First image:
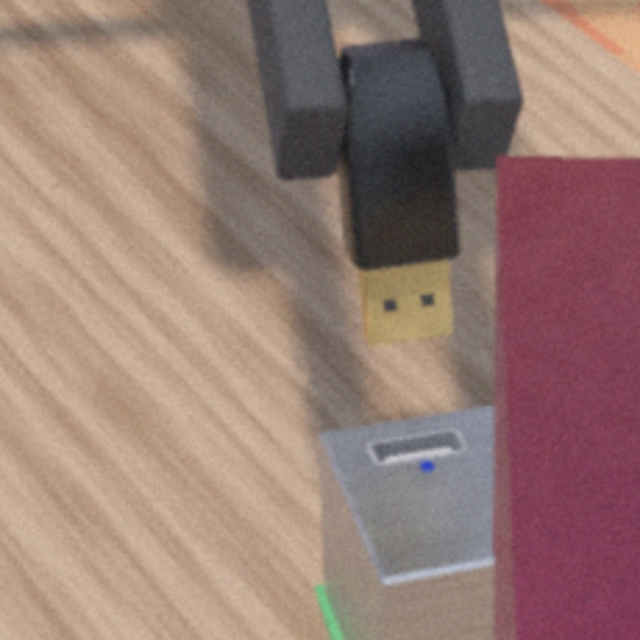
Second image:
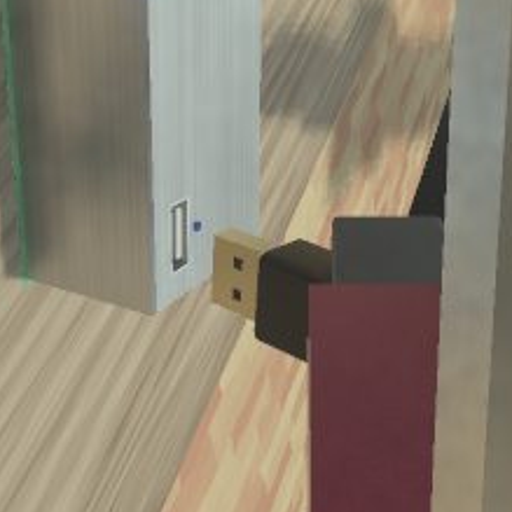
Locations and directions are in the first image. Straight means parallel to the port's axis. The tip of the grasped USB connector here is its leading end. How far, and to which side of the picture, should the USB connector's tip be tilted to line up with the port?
4° to the left
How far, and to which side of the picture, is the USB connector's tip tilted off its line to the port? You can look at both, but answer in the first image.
4° to the right
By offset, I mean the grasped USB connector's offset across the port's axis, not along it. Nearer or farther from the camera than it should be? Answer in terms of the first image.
farther
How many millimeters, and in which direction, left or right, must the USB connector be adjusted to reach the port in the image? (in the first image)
1.2 mm, right
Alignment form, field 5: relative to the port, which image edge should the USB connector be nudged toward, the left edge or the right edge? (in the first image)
Right edge
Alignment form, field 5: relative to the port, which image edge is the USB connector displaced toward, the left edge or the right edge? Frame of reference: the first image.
Left edge
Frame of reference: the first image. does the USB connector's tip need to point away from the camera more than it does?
yes
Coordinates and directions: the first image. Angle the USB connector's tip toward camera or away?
away
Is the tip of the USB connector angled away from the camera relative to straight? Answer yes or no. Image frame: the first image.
no
